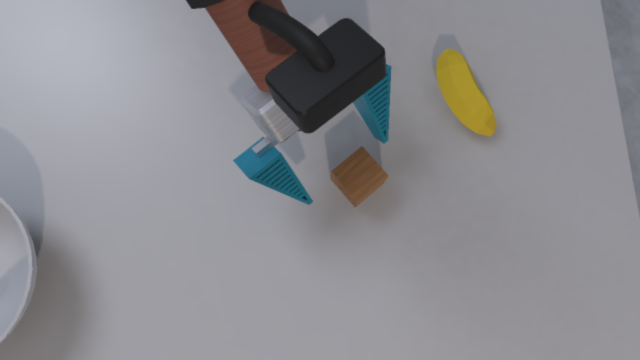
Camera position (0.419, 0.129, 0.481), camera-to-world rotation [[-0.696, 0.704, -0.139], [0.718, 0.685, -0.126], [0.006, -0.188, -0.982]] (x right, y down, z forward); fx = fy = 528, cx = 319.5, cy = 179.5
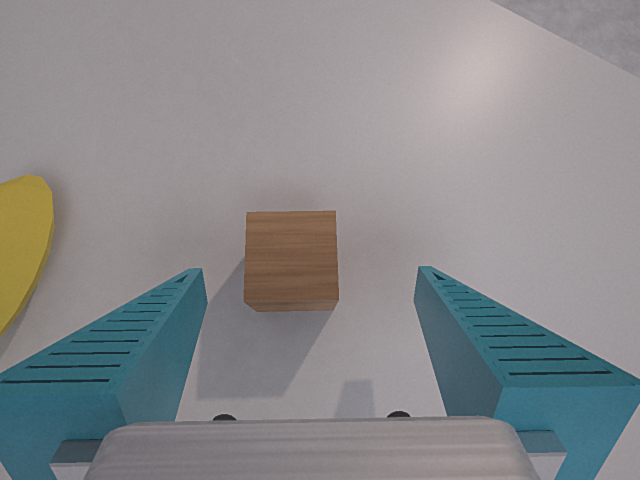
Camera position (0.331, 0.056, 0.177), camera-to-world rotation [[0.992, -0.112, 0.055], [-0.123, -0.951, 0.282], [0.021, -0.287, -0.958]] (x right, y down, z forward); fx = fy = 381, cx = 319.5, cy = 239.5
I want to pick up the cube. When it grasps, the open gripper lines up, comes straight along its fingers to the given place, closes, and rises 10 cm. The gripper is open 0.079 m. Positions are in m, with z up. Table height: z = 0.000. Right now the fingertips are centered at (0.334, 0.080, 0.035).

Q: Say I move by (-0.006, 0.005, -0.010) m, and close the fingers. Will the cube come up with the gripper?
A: Yes.

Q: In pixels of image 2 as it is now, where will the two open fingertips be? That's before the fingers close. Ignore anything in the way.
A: (196, 280) and (392, 278)

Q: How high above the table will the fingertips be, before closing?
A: 0.025 m

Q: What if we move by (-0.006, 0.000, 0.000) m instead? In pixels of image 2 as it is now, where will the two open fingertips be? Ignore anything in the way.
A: (189, 287) and (400, 285)
